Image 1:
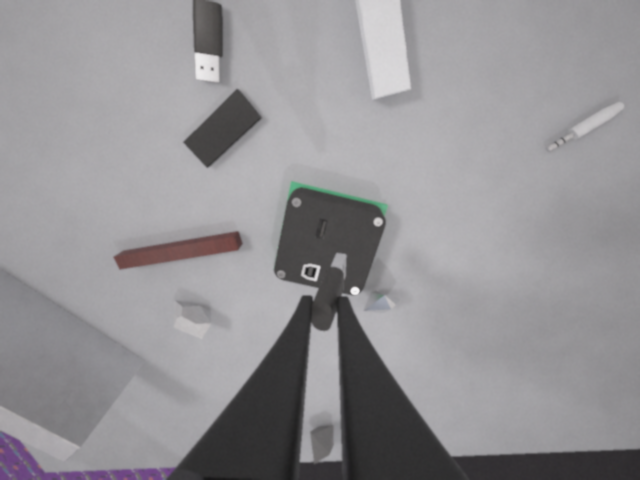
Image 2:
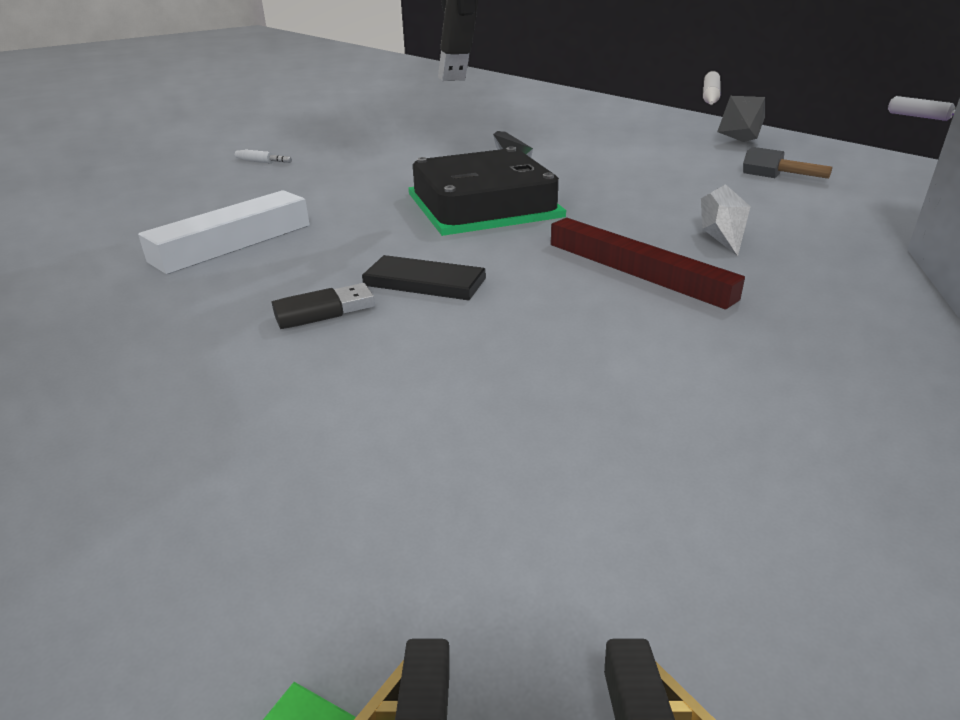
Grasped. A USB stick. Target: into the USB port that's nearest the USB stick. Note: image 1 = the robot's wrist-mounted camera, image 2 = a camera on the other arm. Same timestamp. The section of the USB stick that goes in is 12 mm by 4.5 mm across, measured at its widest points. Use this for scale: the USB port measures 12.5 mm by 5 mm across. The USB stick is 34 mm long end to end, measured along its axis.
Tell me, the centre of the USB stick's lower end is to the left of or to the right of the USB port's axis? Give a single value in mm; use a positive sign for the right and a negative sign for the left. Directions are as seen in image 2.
-4.4
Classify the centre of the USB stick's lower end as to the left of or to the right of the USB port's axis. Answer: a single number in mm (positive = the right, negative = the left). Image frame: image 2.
-4.4
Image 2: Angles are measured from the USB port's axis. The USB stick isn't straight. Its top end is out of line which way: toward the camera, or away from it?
toward
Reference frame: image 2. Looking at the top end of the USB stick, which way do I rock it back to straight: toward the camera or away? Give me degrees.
Away from the camera, 9°
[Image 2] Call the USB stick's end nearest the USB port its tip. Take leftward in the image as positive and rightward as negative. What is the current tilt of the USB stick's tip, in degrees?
10°
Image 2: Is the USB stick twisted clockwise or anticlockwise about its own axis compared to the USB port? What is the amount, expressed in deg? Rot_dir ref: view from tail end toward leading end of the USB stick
12° anticlockwise
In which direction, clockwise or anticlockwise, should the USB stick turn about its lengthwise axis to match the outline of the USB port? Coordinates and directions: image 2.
clockwise
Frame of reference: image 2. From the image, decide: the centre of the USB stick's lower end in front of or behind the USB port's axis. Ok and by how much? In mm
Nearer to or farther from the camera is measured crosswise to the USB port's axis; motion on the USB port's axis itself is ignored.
9.2 mm behind
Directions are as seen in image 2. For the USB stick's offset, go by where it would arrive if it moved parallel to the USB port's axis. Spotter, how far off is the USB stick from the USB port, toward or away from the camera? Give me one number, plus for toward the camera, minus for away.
-9.2 mm
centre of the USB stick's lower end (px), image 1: [340, 264]
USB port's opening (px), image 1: [321, 229]
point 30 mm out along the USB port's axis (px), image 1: [319, 252]
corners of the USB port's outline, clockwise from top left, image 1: [319, 218], [328, 220], [323, 239], [314, 237]
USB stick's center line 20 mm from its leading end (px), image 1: [330, 292]
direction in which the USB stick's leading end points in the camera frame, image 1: [0.26, -0.44, 0.86]
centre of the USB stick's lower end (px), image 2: [451, 79]
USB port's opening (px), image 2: [465, 175]
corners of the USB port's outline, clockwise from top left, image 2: [450, 175], [475, 172], [479, 175], [453, 178]
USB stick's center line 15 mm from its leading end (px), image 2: [456, 44]
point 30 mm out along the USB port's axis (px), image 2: [462, 108]
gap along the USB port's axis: 41.0 mm
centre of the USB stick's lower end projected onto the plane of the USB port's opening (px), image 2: [455, 170]
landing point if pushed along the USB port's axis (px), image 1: [338, 230]
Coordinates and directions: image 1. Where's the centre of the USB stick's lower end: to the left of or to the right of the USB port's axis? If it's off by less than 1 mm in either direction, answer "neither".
right
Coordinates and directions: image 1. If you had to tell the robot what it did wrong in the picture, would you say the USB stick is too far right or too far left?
I'd say it's too far right.
